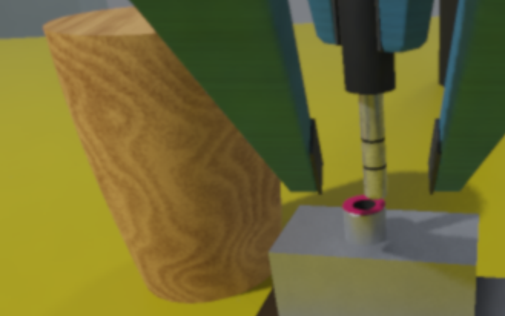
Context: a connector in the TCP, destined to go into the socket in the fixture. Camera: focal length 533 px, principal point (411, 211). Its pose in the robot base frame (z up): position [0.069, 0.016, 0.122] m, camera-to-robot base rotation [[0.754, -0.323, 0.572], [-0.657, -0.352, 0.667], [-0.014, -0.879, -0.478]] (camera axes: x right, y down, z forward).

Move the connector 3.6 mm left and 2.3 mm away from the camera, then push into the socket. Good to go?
Yes. It's already straight, so go ahead.

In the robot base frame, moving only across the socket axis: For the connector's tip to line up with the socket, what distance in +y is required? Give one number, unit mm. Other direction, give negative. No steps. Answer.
4.0

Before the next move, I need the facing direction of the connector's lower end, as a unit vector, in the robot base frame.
[-0.02, -0.03, -1.00]

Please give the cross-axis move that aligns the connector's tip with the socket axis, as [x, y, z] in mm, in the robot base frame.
[-1.5, 4.0, 0.0]

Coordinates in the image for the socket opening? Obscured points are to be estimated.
(364, 204)

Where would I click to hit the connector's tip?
(376, 196)

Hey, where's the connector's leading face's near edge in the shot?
(376, 200)

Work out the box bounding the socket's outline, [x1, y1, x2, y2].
[352, 199, 376, 210]

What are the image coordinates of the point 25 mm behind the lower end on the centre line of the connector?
(371, 108)

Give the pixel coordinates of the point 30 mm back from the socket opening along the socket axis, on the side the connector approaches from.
(357, 101)

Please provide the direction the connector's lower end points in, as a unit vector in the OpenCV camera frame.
[0.02, 0.89, 0.45]

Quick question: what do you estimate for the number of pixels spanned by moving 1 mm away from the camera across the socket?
1.6

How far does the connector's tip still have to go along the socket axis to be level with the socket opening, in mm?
3.5 mm

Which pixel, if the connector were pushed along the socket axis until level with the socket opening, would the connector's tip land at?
(377, 207)

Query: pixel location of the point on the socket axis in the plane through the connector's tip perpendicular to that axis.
(363, 193)

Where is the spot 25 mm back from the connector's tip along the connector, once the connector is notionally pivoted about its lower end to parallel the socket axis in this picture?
(372, 108)

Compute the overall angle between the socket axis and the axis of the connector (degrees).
2
